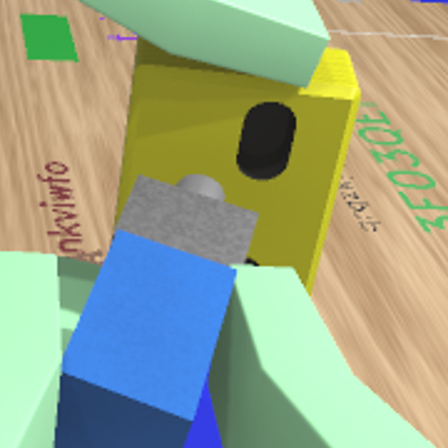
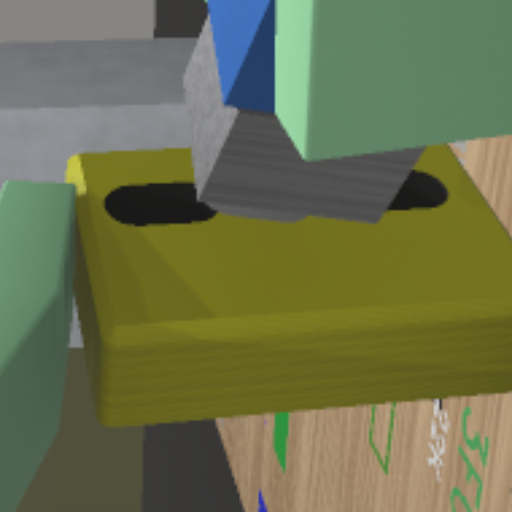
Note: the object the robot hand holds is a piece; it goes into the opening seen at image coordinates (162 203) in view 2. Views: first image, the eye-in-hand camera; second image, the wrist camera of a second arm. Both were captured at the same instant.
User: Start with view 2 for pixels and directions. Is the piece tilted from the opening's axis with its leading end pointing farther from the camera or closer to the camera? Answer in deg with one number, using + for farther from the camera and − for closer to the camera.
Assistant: 10
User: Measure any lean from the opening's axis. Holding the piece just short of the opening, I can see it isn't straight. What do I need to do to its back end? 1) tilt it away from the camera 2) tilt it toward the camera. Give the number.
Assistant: 1
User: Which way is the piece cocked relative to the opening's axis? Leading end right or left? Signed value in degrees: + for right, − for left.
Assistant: -12
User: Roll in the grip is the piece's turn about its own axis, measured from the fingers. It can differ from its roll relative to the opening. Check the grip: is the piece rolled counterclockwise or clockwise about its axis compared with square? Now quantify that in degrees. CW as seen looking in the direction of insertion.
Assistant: Clockwise, 2°
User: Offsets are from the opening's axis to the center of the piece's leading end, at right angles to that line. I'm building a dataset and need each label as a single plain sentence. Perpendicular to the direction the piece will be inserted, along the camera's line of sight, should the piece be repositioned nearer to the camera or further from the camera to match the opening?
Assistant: It should be repositioned further from the camera.
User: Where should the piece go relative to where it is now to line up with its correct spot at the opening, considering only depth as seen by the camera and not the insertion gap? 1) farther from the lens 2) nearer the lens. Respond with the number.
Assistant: 1
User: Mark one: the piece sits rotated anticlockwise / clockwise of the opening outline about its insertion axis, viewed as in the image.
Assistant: clockwise
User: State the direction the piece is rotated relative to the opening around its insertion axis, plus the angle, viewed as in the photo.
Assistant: clockwise, 5°
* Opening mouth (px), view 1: (266, 141)
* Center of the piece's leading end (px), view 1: (196, 206)
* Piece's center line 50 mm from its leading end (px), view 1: (112, 439)
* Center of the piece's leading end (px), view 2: (253, 193)
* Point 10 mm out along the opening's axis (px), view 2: (168, 144)
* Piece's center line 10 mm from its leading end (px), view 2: (280, 141)
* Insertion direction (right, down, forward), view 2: [-0.05, 0.84, 0.54]
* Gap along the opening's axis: 9.5 mm
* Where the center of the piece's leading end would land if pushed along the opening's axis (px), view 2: (245, 251)
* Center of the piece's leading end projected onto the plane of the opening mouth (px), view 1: (195, 176)
